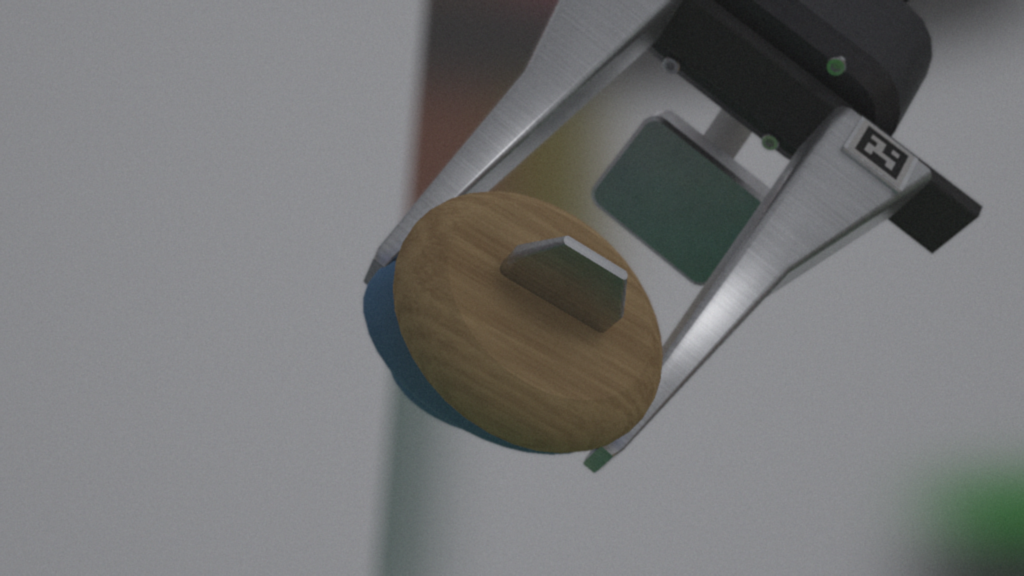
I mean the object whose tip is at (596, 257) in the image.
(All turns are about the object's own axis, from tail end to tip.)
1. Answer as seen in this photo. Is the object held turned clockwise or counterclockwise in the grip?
Counterclockwise
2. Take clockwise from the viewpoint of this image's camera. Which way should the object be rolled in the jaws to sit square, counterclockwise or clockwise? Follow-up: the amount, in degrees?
18° clockwise
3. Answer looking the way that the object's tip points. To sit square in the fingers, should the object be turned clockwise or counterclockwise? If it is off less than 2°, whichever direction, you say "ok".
Counterclockwise
